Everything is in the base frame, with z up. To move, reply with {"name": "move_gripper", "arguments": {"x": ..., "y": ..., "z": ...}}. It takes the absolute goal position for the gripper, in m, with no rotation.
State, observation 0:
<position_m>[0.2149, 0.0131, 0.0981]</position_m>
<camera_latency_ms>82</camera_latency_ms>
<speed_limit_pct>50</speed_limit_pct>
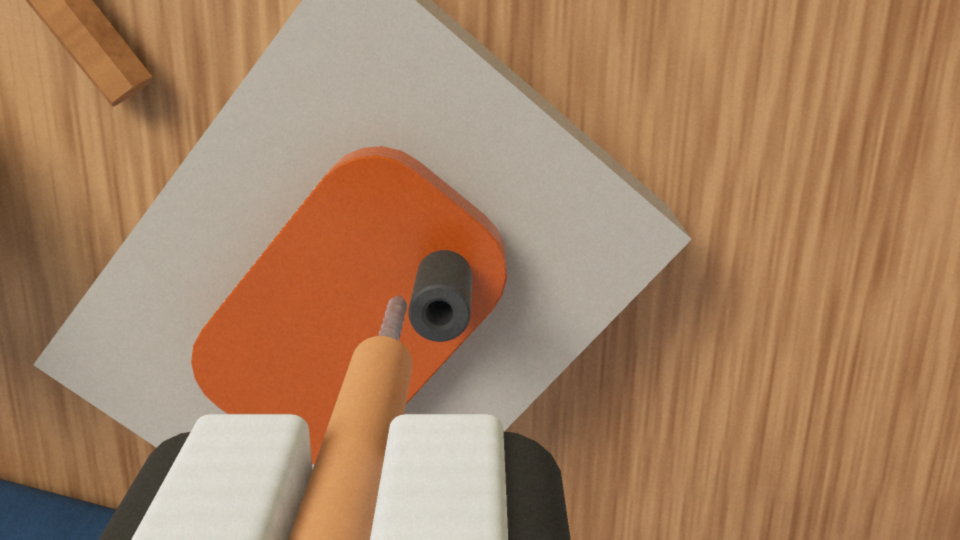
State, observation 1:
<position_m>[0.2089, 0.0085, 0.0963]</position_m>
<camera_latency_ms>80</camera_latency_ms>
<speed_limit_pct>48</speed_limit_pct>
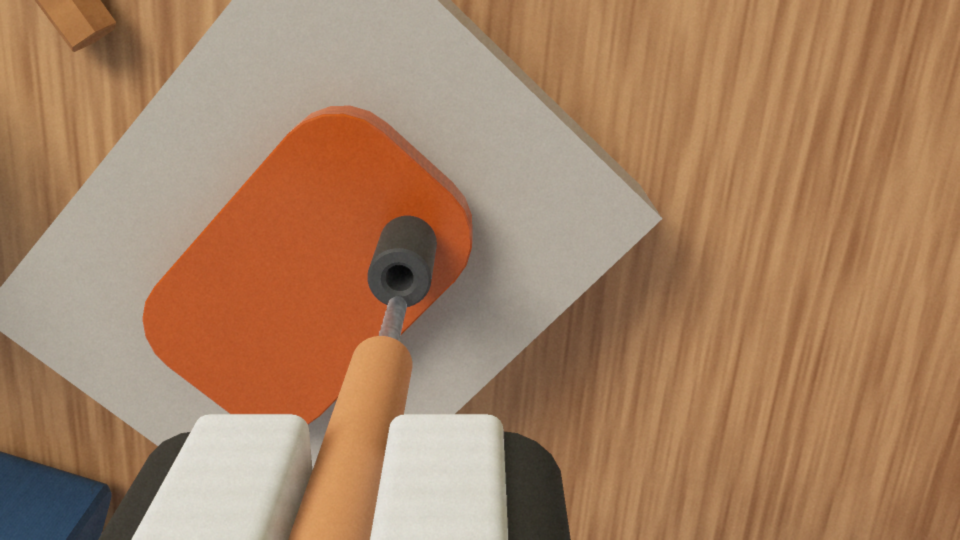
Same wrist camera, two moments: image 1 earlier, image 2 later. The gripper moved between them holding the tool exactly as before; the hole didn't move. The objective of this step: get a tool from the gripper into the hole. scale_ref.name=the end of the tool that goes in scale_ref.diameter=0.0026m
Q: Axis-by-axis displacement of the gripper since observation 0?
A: [-0.0060, -0.0046, -0.0018]
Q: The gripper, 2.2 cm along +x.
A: {"name": "move_gripper", "arguments": {"x": 0.2309, "y": 0.0085, "z": 0.0963}}
